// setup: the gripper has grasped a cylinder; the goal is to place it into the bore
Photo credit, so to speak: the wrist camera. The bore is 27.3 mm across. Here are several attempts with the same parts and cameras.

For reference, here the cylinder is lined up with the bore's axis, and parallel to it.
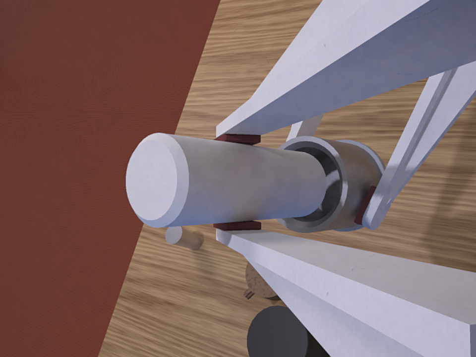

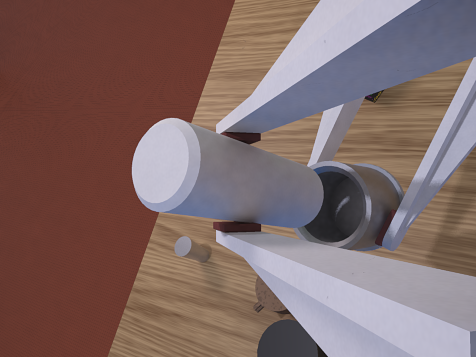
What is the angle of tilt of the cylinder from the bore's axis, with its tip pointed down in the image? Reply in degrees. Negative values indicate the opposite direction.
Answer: 6
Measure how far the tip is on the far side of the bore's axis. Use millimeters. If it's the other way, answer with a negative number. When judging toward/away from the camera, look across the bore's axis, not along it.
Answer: 4.2
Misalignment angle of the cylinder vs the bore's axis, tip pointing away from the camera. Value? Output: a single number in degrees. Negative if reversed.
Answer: 3
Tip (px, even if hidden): [296, 196]
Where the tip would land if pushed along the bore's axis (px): [317, 197]

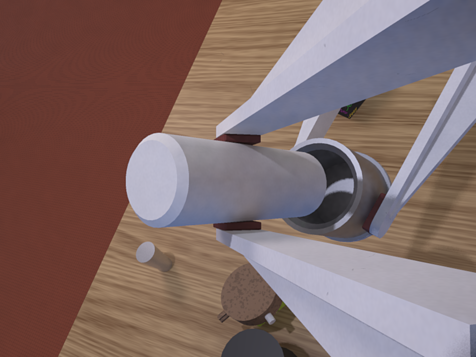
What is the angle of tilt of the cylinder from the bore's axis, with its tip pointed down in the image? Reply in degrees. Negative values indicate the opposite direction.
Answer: -9
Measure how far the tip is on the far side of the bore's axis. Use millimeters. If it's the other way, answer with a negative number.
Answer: 3.8
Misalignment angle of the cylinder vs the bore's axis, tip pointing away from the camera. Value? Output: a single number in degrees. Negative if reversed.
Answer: -4
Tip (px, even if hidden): [300, 184]
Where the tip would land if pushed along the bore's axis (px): [304, 185]

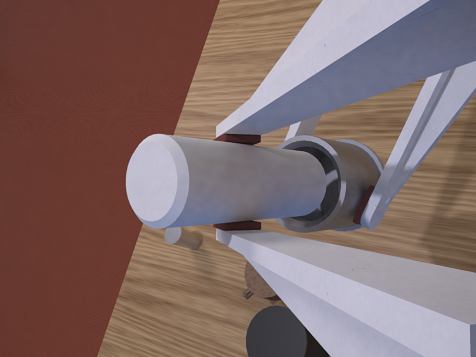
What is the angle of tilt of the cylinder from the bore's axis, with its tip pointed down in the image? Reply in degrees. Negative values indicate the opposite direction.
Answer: 0
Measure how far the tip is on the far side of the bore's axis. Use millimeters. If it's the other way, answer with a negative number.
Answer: -0.2
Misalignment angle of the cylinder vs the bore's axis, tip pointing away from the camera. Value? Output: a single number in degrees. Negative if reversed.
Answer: 0
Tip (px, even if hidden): [300, 183]
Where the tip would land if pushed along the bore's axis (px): [301, 183]
